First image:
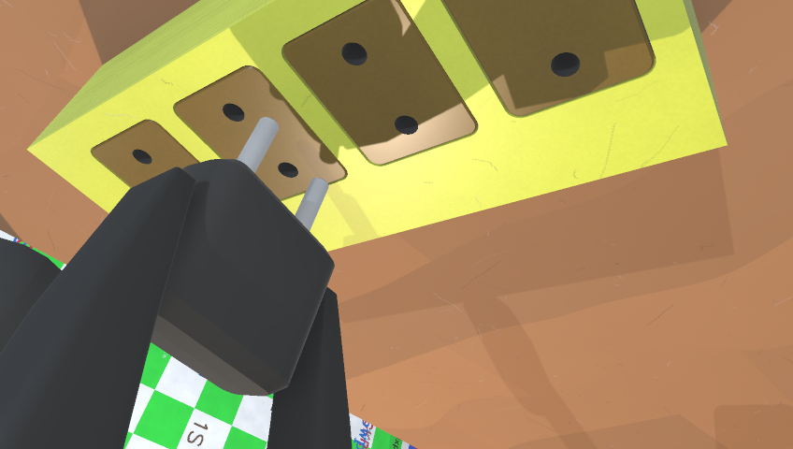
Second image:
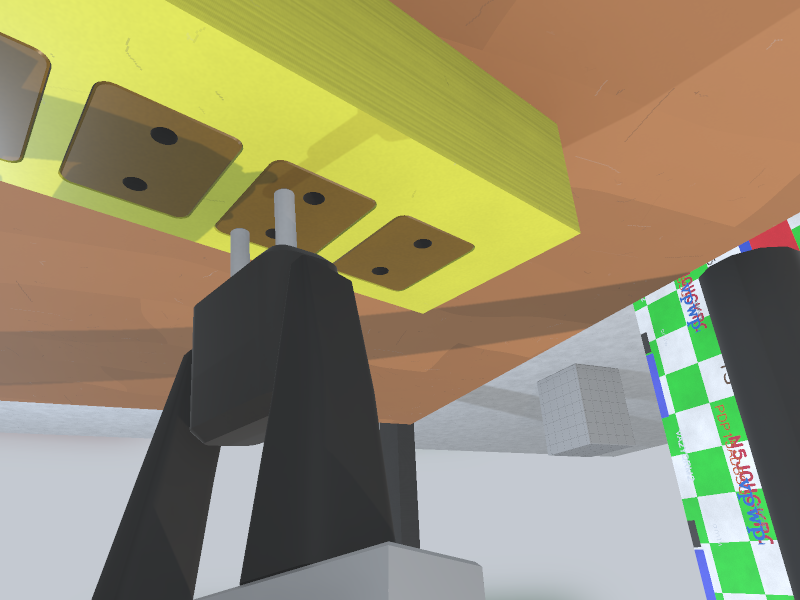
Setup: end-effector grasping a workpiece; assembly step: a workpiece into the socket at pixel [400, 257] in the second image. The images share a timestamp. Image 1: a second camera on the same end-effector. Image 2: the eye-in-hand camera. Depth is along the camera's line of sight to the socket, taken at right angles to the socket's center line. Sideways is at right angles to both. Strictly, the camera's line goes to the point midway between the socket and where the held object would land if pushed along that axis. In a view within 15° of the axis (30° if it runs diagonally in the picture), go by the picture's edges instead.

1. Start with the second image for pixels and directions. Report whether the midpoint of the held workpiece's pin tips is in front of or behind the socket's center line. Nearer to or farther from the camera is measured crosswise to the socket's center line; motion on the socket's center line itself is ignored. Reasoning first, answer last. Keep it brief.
The second image: tip at [260, 213], socket at [400, 257]
The first image: tip at [296, 154], socket at [170, 181]
Let g be the gap along the axis, d the offset away from the second image's camera, and s the offset to the right in the second image
s ≈ -35.4 mm
In the second image it looks -11.8 mm out along the axis: 0.87 g + 0.5 d + 0.07 s = -11.8
In the first image it looks 19.1 mm across the axis (right is positive): -0.98 d + 0.22 s = 19.1
Solving: g = 5.1 mm, d = -27.4 mm
=> in front
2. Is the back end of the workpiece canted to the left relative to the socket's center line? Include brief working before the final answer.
Tip at [260, 213]
30 mm back along its center line: [263, 335]
If it were straight, that would be at [250, 334]
The difference has a component of 12.7 px to the right
At about 4.96 px/mm, that's 12.7 / 4.96 = 2.6 mm
Its back end leans asin(2.6 / 30) = 5° that way, so its tip points to the left
=> no
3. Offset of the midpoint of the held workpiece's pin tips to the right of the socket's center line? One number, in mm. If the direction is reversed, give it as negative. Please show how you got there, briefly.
Tip at [260, 213], socket at [400, 257]
Gap along the axis ≈ 4.9 mm
Pushed straight in, it lands at [262, 195]
Its miss has a component of 137.4 px to the left
Scale that way ≈ 3.88 px/mm
Offset = 137.4 / 3.88 = 35.4 mm
=> -35.4
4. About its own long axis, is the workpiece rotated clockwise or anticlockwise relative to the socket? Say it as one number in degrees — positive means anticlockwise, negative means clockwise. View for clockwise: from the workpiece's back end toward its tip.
-4
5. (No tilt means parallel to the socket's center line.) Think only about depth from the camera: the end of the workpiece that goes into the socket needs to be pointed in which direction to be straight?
Away from the camera
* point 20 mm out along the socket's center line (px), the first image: [133, 239]
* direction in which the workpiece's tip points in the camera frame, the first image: [0.26, -0.78, 0.57]
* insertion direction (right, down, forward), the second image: [-0.04, -0.90, 0.43]
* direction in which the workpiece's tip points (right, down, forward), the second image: [-0.12, -0.91, 0.40]
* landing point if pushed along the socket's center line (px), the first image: [303, 139]
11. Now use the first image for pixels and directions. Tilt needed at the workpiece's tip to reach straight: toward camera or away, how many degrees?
Away, 5°
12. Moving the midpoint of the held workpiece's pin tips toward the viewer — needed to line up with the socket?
no
